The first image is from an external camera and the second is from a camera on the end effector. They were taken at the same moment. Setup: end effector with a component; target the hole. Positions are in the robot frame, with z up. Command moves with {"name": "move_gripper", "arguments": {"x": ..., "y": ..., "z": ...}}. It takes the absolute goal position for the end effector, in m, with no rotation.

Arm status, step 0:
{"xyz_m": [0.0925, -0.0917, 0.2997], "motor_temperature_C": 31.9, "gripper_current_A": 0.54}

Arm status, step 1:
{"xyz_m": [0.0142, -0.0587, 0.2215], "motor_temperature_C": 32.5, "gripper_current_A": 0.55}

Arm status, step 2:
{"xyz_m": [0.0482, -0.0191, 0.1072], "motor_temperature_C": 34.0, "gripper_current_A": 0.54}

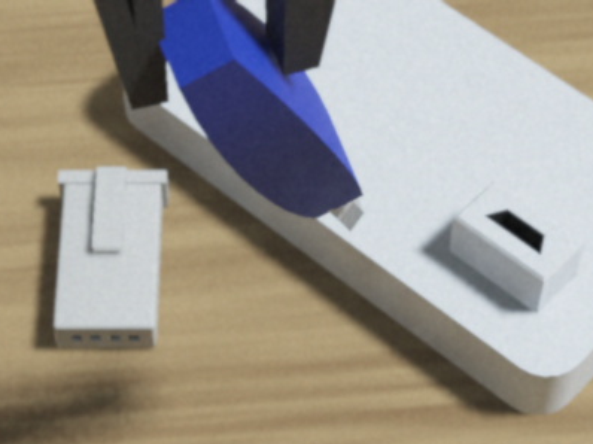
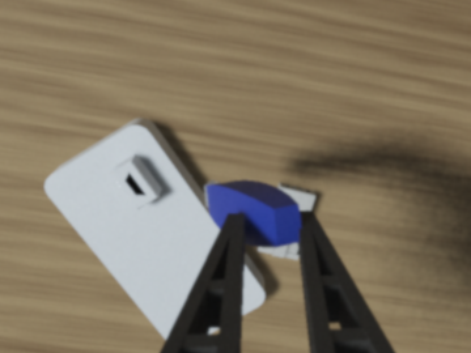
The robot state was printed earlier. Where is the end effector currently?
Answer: [0.0482, -0.0191, 0.1072]

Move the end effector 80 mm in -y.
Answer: {"name": "move_gripper", "arguments": {"x": 0.0482, "y": -0.0991, "z": 0.1072}}

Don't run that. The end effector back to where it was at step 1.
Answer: {"name": "move_gripper", "arguments": {"x": 0.0142, "y": -0.0587, "z": 0.2215}}
